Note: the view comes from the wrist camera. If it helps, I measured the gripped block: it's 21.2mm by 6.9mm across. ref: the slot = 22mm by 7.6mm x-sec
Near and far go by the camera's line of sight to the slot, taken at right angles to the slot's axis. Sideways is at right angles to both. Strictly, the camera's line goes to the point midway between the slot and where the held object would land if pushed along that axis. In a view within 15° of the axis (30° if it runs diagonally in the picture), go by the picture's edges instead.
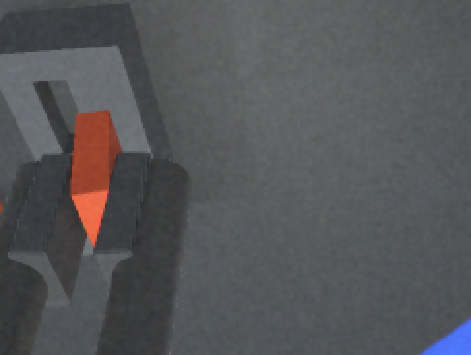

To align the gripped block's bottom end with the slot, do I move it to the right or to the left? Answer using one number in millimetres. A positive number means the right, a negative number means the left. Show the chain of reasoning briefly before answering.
Leading end at (104, 145), slot at (64, 118)
Gap along the axis ≈ 10.8 mm
Pushed straight in, it lands at (112, 113)
Its miss has a component of 44.9 px to the right
Scale that way ≈ 4.54 px/mm
Offset = 44.9 / 4.54 = 9.9 mm
Final answer: -9.9
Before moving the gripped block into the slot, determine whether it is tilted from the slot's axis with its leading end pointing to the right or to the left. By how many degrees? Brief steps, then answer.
Leading end at (104, 145)
10 mm back along its center line: (103, 180)
If it were straight, that would be at (96, 178)
The difference has a component of 7.2 px to the right
At about 4.93 px/mm, that's 7.2 / 4.93 = 1.5 mm
Its back end leans asin(1.5 / 10) = 9° that way, so its leading end points to the left
Final answer: left, 9°
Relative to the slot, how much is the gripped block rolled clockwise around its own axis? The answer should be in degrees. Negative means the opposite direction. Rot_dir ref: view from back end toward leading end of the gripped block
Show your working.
Across its leading end, its midline runs from (88, 147) to (120, 143)
Matched to the slot, that would run from (89, 148) to (120, 143)
So it's rolled about 2° clockwise
Final answer: 2
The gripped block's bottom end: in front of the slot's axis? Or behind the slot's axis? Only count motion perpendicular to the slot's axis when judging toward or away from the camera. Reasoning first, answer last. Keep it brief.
Leading end at (104, 145), slot at (64, 118)
Gap along the axis ≈ 10.8 mm
Pushed straight in, it lands at (112, 113)
Its miss has a component of 18.1 px toward the viewer
Scale that way ≈ 3.17 px/mm
Offset = 18.1 / 3.17 = 5.7 mm
Final answer: in front
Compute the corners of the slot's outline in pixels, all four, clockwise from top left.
(31, 82), (65, 79), (94, 151), (63, 153)
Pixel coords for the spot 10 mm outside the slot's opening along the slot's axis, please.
(55, 148)
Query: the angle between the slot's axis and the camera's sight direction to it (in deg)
44°
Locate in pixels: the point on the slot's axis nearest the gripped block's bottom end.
(54, 151)
